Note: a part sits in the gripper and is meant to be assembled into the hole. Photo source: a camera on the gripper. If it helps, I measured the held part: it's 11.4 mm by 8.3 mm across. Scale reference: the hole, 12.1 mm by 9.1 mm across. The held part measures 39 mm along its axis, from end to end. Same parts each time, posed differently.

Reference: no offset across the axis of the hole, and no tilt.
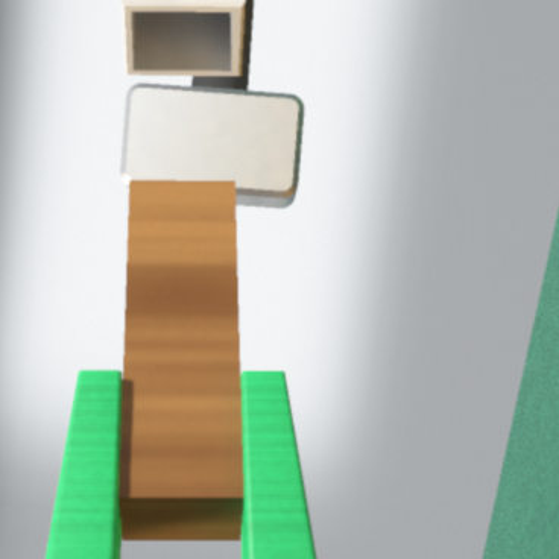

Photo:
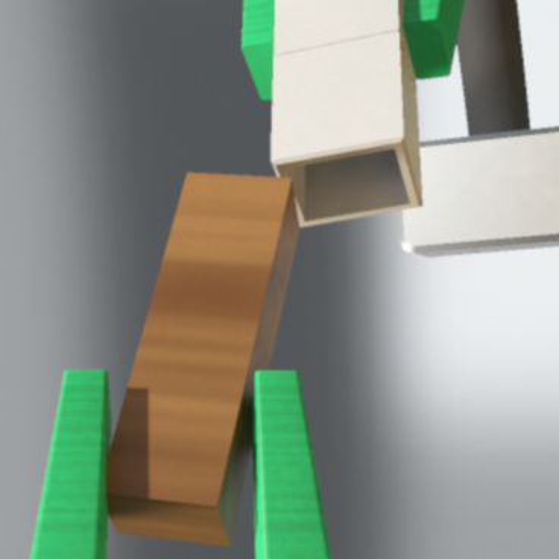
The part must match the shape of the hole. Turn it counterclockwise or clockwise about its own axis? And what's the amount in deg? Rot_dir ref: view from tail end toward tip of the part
9° counterclockwise

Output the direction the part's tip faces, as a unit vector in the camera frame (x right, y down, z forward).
[0.21, -0.84, 0.49]

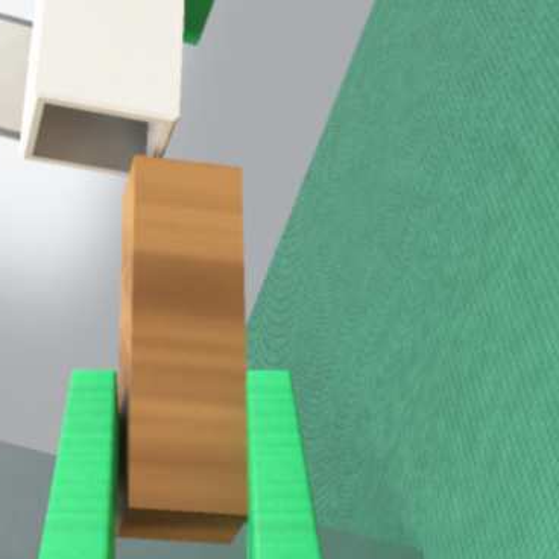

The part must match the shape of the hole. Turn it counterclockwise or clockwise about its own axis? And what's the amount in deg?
3° clockwise

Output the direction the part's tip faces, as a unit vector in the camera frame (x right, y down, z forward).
[-0.01, -0.90, 0.43]

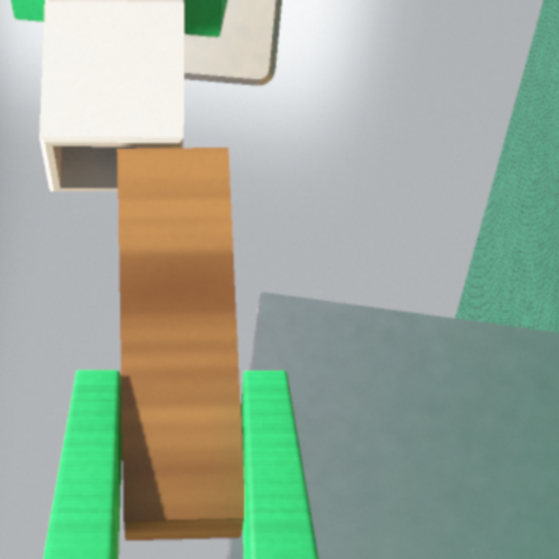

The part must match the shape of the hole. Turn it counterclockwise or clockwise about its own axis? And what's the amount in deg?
1° counterclockwise

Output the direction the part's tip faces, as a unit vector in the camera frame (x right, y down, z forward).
[-0.04, -0.95, 0.32]

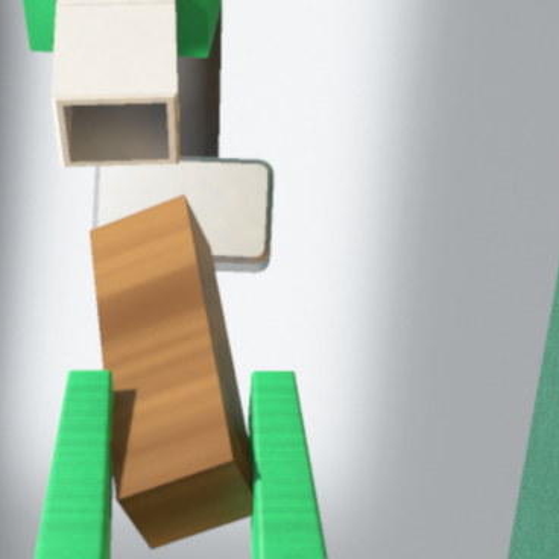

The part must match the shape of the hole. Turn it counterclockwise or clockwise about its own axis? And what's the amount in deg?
20° clockwise

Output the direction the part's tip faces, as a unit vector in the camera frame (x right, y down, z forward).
[-0.12, -0.71, 0.69]

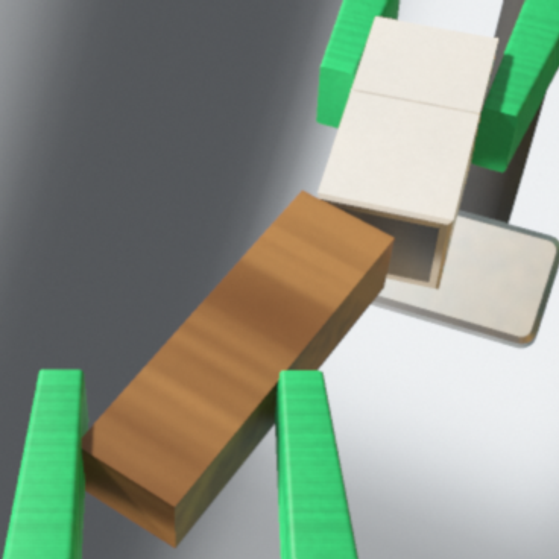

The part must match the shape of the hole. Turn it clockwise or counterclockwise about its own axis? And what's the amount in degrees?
2° counterclockwise

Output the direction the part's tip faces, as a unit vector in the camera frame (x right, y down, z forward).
[0.57, -0.68, 0.45]

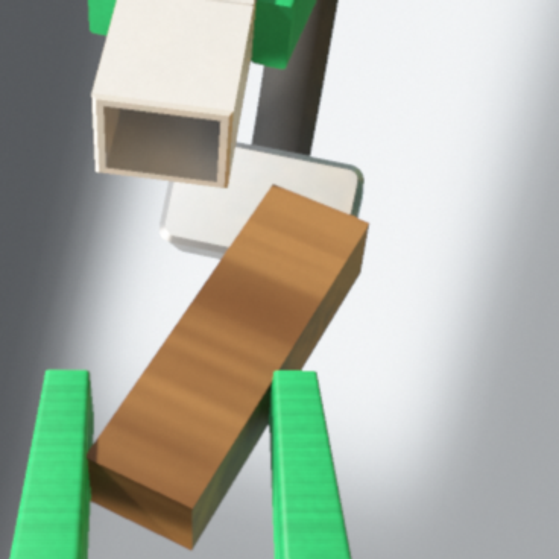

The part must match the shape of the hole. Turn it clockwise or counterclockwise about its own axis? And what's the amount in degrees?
1° clockwise

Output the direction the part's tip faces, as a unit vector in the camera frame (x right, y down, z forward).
[0.47, -0.73, 0.50]

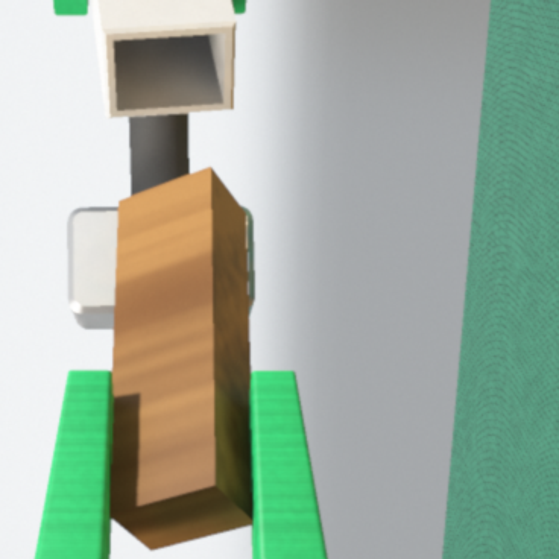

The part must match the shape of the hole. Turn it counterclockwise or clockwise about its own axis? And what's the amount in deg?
29° clockwise

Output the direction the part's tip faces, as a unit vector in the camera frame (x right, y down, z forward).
[-0.01, -0.83, 0.56]
